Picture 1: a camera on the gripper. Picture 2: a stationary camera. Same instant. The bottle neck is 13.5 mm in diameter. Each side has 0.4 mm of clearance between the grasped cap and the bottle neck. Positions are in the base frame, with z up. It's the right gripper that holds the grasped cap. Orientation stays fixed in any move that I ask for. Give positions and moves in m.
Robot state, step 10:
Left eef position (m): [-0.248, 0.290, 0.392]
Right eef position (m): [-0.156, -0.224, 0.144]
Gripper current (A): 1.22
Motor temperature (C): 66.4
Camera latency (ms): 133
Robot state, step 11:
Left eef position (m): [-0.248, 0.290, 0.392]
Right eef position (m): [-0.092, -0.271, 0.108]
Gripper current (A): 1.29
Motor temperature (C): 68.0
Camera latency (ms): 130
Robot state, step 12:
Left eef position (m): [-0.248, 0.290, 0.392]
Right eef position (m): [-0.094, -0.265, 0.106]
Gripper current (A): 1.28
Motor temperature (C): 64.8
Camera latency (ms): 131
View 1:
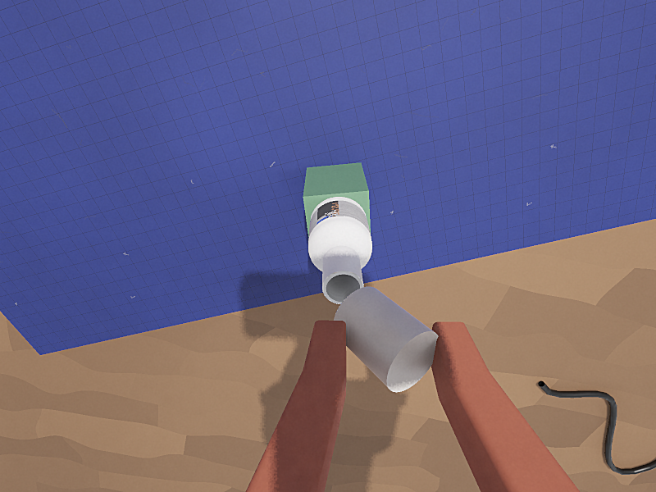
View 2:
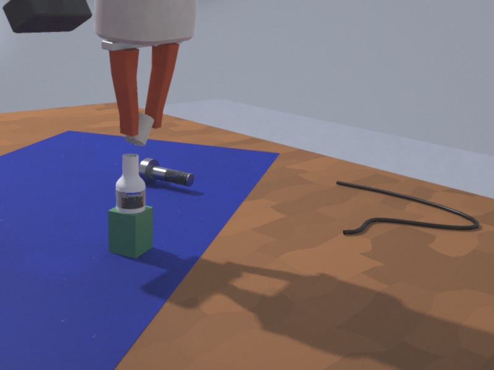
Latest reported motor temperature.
64.8 C
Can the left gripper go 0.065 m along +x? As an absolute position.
[-0.183, 0.290, 0.392]
